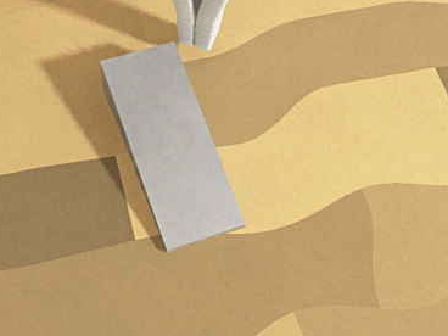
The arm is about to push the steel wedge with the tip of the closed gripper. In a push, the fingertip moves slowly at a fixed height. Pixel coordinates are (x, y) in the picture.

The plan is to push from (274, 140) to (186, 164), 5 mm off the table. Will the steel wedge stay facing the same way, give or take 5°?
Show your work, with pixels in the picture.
In the picture, it goes mostly left.
The center of mass is at (161, 125).
The push's line passes below the center of mass.
Pushing left, below the center of mass, turns it clockwise.
Answer: No
